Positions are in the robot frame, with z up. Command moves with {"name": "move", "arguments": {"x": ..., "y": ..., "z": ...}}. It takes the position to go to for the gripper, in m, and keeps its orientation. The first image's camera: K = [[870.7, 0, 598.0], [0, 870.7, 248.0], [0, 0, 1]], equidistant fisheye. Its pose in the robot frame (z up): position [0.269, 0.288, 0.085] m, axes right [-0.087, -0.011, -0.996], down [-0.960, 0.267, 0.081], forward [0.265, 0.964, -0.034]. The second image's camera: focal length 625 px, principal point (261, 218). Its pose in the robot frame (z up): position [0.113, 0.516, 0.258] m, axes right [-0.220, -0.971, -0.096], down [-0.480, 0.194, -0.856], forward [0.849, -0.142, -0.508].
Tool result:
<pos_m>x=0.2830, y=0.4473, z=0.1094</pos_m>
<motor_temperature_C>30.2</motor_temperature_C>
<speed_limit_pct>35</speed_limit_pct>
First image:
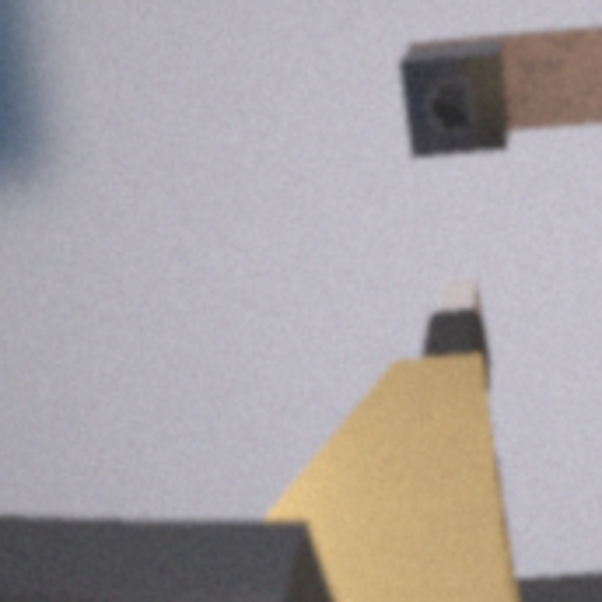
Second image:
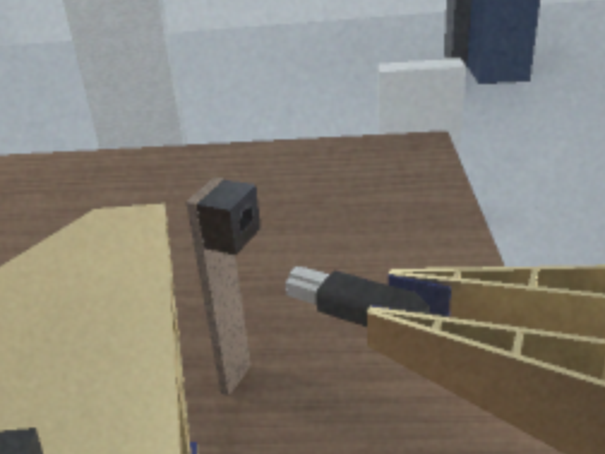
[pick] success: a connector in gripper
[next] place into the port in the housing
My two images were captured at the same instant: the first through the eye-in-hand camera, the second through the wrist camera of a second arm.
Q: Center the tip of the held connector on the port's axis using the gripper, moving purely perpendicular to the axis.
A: {"name": "move", "arguments": {"x": 0.3083, "y": 0.4260, "z": 0.1114}}
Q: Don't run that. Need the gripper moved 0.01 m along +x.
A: {"name": "move", "arguments": {"x": 0.2930, "y": 0.4473, "z": 0.1094}}
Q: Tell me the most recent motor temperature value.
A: 30.2 C
